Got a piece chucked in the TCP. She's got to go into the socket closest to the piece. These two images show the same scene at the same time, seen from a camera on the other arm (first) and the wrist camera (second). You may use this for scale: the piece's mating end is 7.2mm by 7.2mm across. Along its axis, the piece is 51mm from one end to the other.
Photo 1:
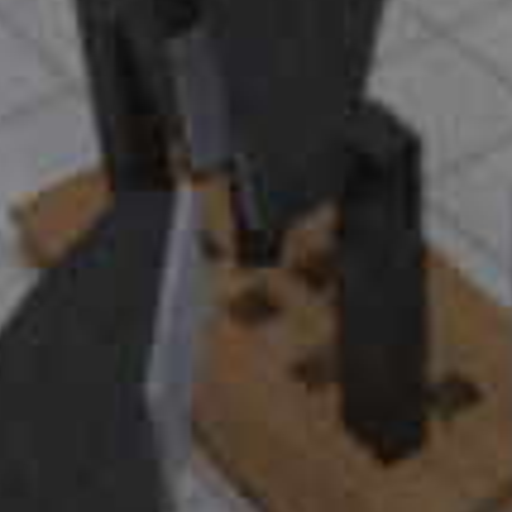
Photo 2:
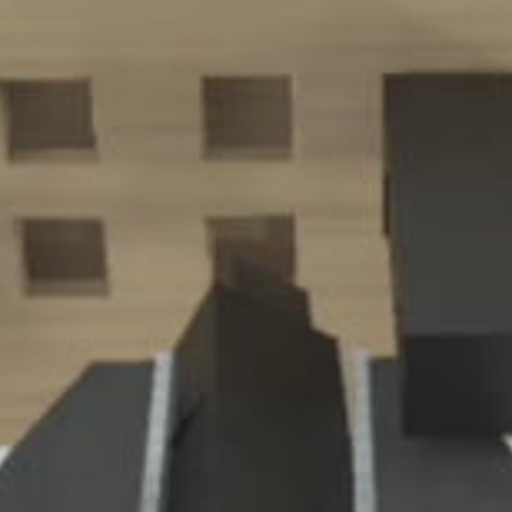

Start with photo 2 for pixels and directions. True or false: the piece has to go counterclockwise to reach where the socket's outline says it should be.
True.
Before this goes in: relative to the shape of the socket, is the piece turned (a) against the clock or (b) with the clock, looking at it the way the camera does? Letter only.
b
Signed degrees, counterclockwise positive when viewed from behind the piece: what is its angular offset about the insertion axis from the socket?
-30
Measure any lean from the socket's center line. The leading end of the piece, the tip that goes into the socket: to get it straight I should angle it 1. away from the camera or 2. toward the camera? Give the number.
2
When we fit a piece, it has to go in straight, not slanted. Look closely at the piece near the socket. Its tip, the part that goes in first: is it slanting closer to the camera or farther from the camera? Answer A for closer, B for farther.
B
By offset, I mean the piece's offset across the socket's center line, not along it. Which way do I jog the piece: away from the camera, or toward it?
away
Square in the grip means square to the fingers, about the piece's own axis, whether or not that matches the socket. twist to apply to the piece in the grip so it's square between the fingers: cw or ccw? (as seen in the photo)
ccw
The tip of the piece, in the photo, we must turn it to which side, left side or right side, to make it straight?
right
